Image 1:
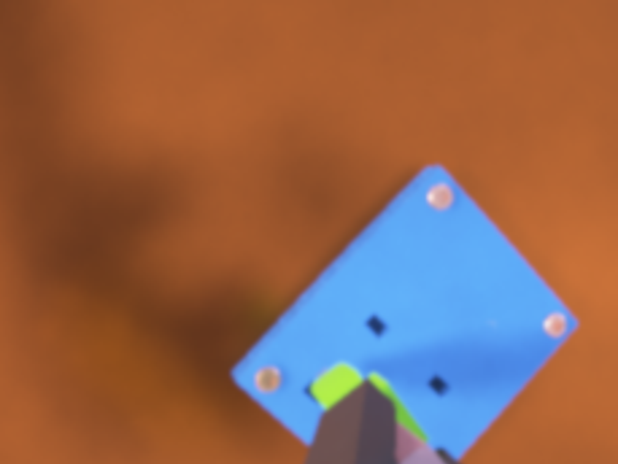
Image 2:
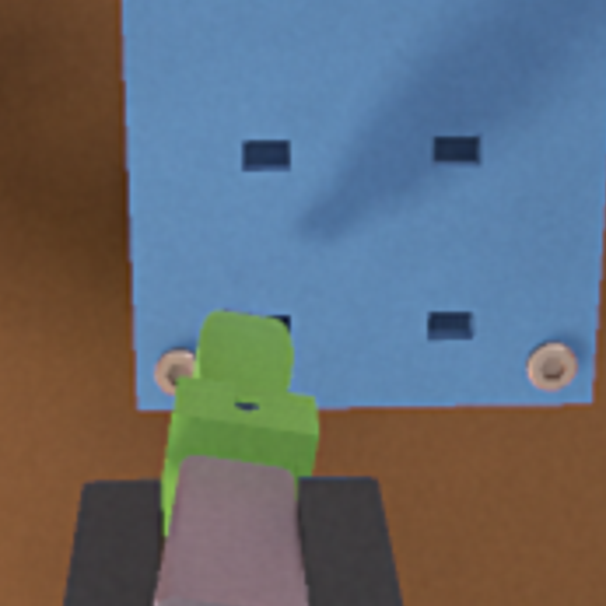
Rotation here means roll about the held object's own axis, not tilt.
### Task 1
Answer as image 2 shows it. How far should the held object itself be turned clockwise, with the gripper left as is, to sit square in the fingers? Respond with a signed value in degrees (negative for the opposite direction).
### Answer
-10
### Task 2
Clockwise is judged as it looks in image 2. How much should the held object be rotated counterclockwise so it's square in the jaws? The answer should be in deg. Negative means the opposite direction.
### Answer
10
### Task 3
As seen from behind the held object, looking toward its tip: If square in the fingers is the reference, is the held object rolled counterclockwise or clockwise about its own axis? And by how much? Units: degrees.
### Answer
clockwise, 10 deg
